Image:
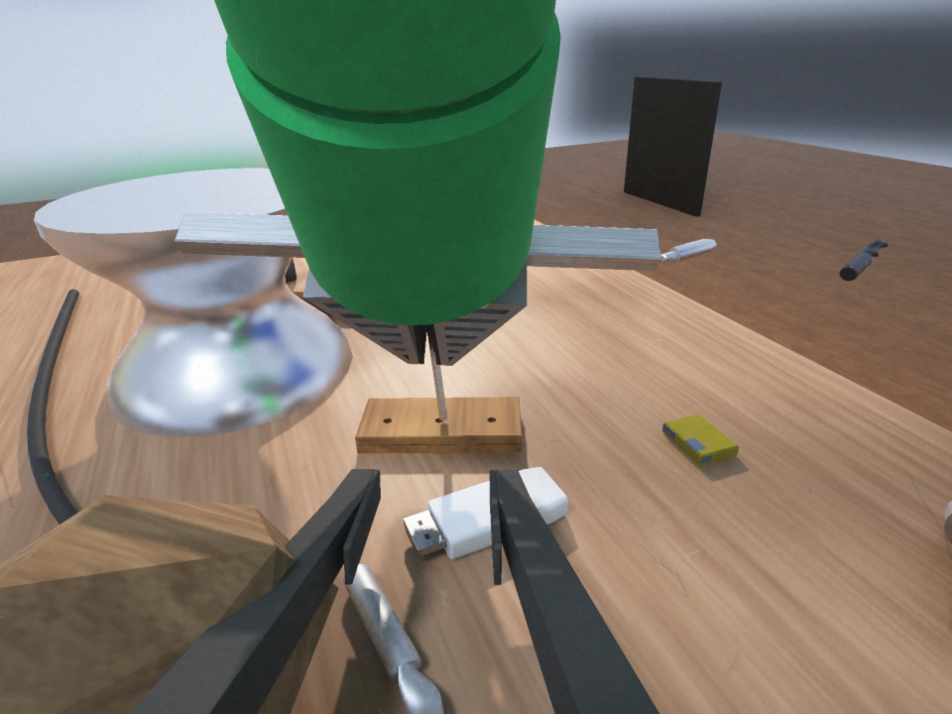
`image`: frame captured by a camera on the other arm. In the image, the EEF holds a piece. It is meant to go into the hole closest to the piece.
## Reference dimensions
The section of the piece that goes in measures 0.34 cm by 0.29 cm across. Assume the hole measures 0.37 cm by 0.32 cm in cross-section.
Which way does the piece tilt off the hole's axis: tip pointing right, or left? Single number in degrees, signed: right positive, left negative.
4
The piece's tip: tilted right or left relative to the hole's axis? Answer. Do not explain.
right
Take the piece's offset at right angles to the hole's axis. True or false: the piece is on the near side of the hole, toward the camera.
True
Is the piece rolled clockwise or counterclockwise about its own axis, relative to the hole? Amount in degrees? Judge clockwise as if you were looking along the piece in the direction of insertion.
Hard to tell from this view: somewhere between 23° clockwise and 24° counterclockwise. A closer look or another angle would help.
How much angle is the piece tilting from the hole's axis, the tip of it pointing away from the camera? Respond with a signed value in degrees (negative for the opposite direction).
-2
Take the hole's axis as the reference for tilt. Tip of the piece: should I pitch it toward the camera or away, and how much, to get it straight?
Away, 2°
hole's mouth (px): (439, 420)
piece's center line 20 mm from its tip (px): (437, 373)
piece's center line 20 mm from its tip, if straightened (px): (440, 373)
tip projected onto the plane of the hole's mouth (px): (443, 421)
